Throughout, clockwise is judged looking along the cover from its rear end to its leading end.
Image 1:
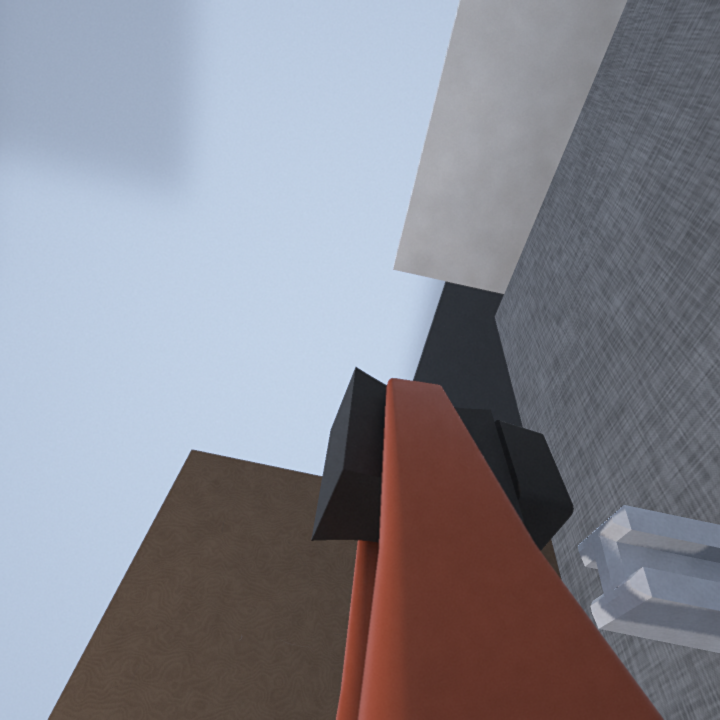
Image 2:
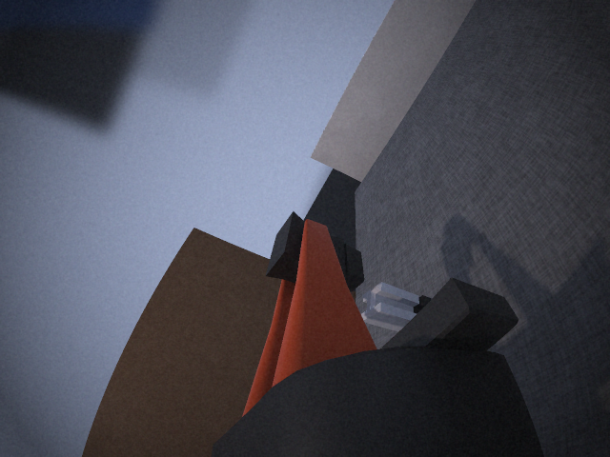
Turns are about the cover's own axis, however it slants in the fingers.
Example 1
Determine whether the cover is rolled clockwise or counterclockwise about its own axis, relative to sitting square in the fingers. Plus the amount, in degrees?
Clockwise, 6 deg

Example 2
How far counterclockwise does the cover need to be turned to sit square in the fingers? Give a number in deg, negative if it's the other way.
6
